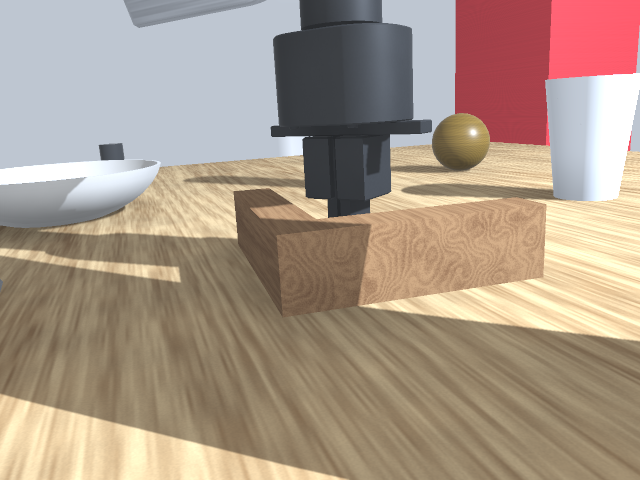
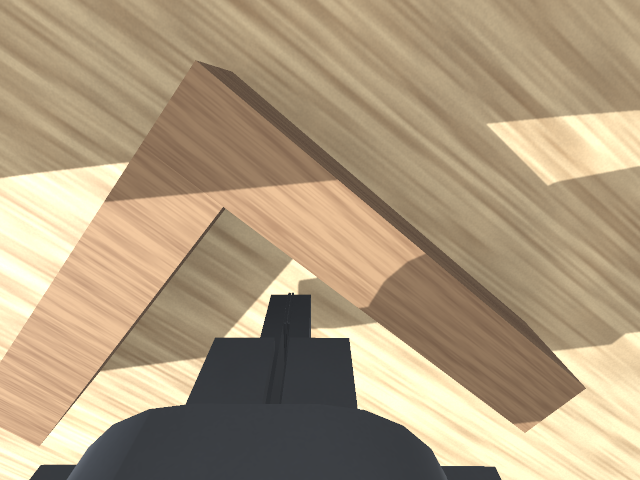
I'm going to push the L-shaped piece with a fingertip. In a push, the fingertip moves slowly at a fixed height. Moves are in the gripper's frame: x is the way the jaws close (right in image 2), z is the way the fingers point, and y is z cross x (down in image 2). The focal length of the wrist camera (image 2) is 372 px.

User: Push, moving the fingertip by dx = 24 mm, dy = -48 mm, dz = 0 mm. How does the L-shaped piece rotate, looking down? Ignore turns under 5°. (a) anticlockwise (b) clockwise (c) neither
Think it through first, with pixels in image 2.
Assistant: The push goes from (291, 317) to (363, 186).
In image 2, it goes mostly up.
The center of mass is at (264, 270). Projected to the push's height, it's at (269, 255).
The push's line passes right of the center of mass.
Pushing up, right of the center of mass, turns it counterclockwise.
Answer: a

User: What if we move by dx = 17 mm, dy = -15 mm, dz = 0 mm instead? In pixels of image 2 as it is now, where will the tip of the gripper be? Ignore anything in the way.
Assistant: (339, 280)

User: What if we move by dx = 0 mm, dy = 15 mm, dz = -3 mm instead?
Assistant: (292, 357)
